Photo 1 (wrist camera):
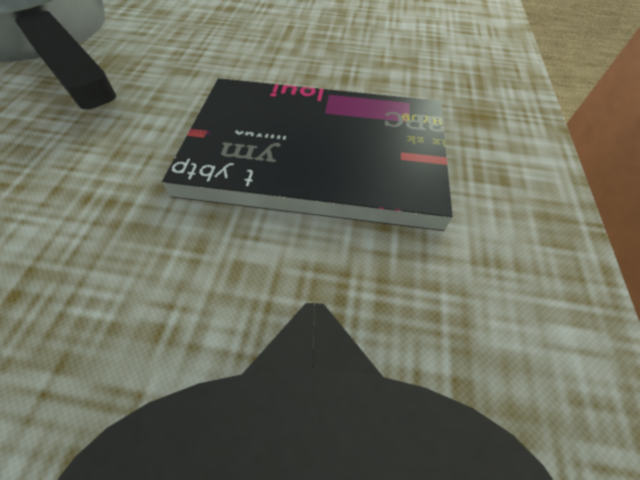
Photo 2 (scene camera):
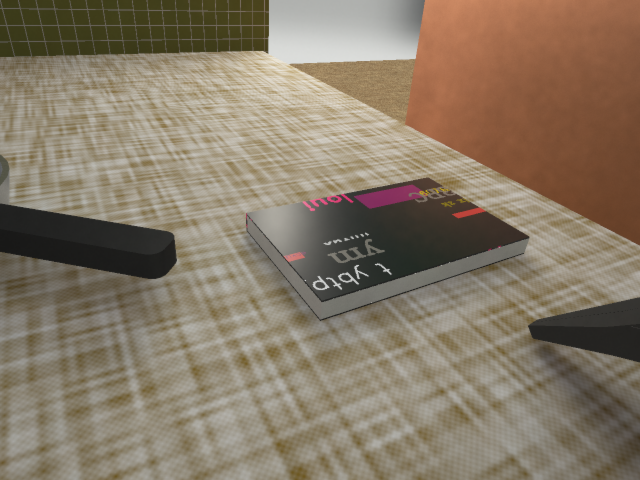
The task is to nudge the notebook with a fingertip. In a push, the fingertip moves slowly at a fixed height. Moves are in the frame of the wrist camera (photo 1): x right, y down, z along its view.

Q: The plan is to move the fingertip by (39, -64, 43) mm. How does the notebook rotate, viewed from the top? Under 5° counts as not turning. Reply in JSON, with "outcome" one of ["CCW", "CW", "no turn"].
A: {"outcome": "CCW"}
